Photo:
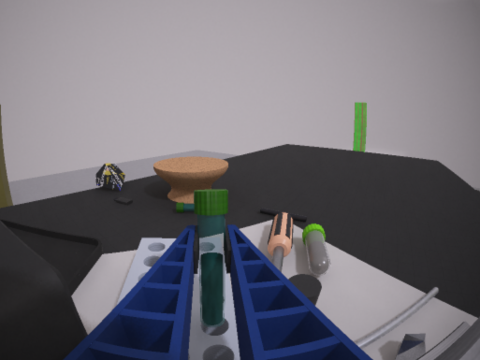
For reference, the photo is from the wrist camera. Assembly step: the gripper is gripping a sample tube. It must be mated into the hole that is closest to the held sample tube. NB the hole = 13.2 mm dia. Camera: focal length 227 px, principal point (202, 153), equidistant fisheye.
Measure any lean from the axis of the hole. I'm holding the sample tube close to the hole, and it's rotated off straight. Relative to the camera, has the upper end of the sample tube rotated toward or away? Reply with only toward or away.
away

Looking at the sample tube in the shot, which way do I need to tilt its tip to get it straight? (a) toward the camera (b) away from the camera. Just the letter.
b

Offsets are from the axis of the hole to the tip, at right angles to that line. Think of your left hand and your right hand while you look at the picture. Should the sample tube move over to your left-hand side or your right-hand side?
It should move over to the right-hand side.

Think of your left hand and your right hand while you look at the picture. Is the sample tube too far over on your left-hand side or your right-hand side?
It's too far over on the left-hand side.

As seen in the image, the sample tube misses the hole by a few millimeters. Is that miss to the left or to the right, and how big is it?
To the left, 1.1 mm
